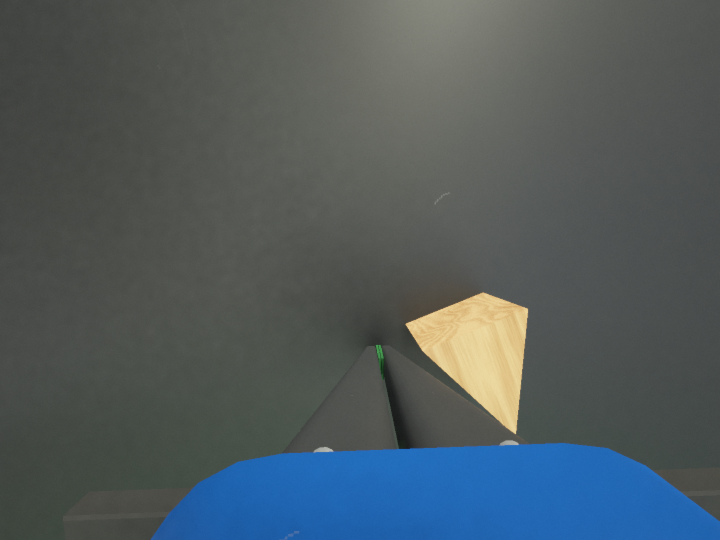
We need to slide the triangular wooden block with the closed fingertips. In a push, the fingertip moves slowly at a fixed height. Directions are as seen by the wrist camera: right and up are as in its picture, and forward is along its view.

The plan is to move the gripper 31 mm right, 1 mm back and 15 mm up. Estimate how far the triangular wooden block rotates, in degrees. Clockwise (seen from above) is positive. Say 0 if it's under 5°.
48

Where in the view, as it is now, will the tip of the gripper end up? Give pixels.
(438, 326)

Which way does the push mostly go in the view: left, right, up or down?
right

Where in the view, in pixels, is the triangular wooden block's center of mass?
(469, 348)
